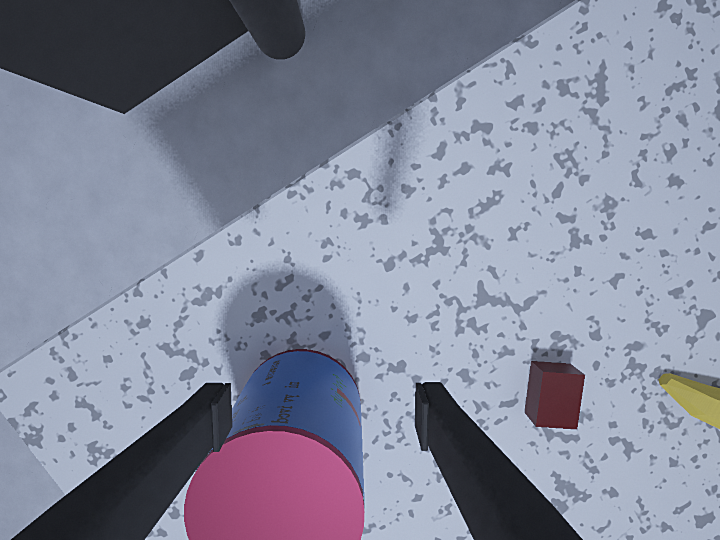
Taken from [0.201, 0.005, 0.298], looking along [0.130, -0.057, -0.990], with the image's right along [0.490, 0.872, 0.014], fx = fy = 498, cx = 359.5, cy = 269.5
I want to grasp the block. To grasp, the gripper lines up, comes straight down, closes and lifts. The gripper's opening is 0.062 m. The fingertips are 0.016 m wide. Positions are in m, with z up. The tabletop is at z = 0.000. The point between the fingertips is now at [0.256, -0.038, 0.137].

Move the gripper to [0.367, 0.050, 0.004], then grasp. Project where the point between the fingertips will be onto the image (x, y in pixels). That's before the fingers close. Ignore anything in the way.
[547, 397]

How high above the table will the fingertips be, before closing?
0.004 m

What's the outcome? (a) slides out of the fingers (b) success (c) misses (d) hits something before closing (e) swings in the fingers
b
